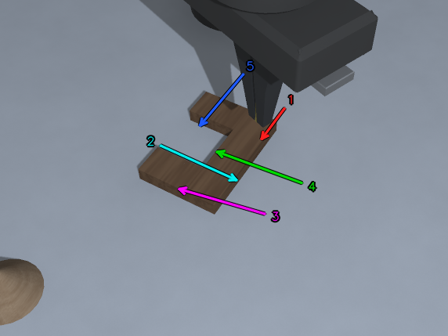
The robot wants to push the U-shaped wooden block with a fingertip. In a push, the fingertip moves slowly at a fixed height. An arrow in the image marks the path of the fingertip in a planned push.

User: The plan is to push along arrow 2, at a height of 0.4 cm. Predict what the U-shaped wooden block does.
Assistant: It slides, and turns counterclockwise by about 30° (seen from above).
